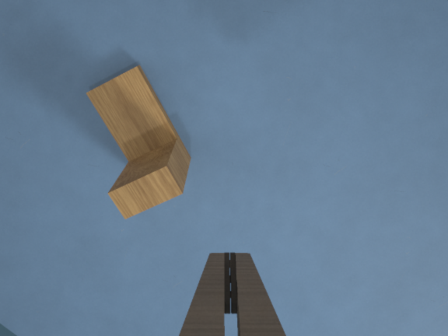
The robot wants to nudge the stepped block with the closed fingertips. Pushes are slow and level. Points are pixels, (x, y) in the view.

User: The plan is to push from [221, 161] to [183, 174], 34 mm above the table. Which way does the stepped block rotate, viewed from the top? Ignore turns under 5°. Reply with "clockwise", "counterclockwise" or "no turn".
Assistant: clockwise
